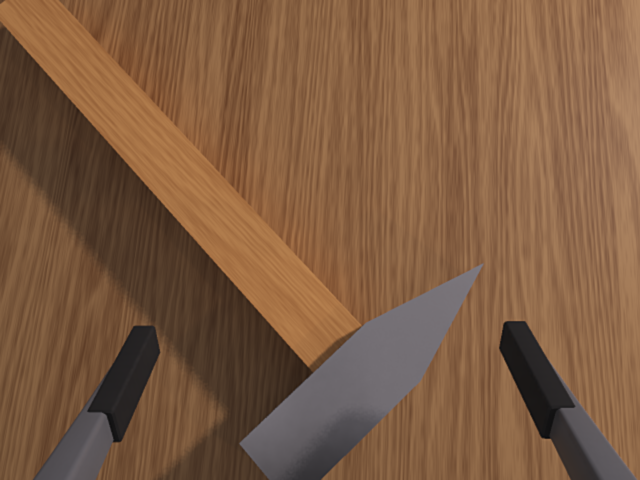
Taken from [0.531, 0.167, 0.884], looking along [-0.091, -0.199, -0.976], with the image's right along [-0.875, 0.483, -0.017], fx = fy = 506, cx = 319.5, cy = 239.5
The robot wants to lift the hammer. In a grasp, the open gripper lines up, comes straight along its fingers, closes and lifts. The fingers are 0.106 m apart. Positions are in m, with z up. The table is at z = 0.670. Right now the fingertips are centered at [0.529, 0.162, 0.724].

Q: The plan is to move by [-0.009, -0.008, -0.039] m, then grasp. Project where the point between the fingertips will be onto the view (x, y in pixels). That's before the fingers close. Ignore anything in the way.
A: [339, 311]

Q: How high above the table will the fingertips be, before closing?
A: 0.015 m

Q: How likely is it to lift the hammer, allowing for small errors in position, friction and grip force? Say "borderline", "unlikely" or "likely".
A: unlikely
